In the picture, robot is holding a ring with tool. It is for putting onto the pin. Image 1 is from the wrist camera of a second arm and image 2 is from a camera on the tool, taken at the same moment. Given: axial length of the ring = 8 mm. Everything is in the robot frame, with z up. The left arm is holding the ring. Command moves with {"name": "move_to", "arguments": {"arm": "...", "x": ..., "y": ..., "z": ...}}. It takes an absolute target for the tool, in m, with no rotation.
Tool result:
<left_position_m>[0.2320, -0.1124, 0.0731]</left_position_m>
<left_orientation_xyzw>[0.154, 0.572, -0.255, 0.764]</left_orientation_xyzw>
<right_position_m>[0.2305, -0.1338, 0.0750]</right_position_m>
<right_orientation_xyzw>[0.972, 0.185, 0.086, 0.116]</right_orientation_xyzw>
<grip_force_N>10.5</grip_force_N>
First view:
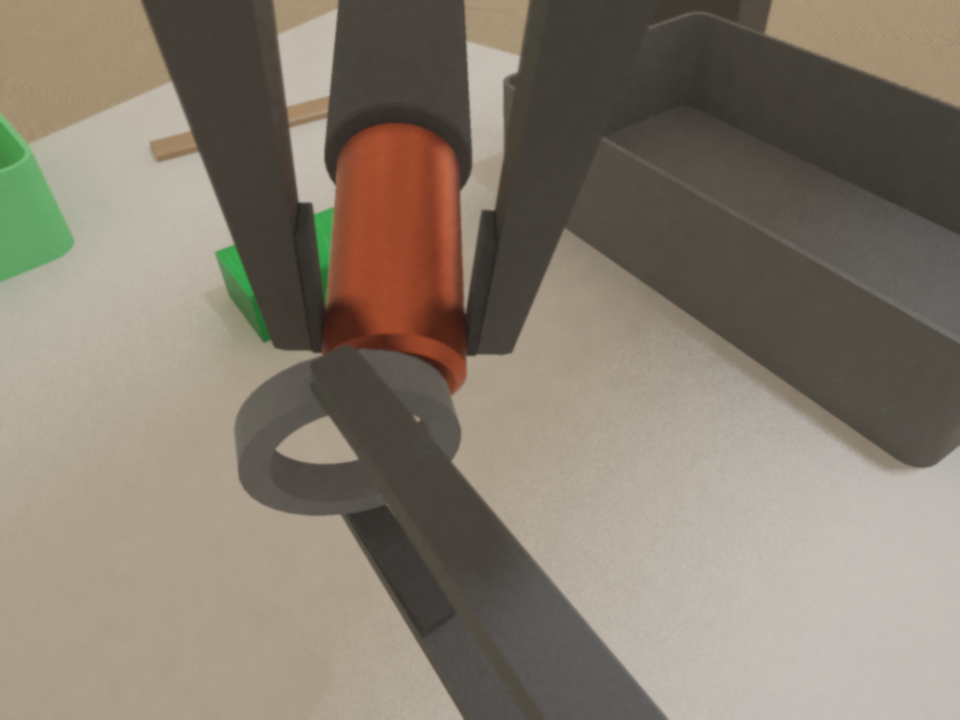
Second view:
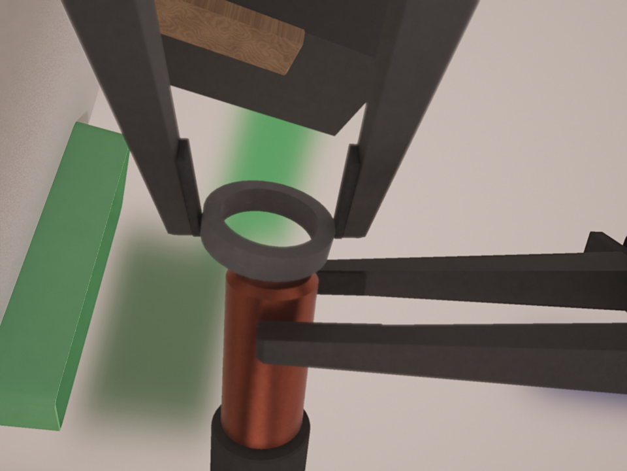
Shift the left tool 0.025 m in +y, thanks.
{"name": "move_to", "arguments": {"arm": "left", "x": 0.2320, "y": -0.0874, "z": 0.0731}}
